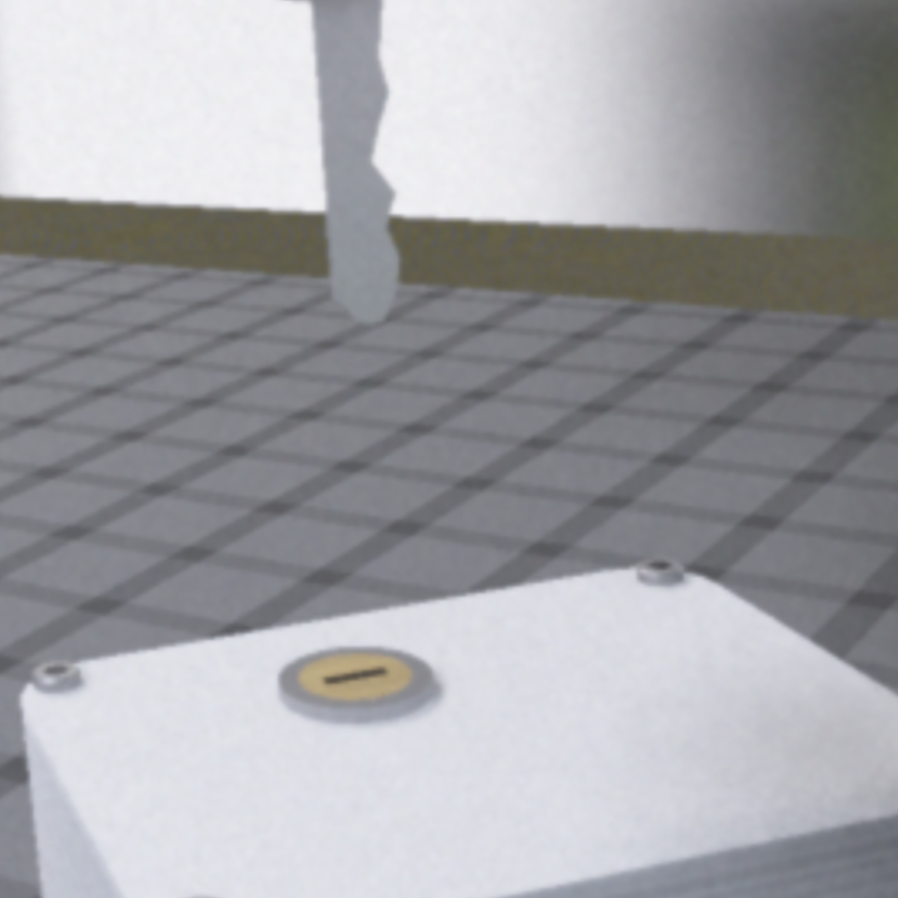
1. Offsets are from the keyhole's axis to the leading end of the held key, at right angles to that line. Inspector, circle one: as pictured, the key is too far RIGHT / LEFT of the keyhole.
Right
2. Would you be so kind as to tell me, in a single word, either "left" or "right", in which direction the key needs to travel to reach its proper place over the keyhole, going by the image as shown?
left
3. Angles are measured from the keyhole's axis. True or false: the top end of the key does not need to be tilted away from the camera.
True
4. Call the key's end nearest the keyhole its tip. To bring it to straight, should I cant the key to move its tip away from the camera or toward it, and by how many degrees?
Tip away from the camera, 7.0°
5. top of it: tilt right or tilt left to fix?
right
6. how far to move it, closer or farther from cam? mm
farther, 11.5 mm
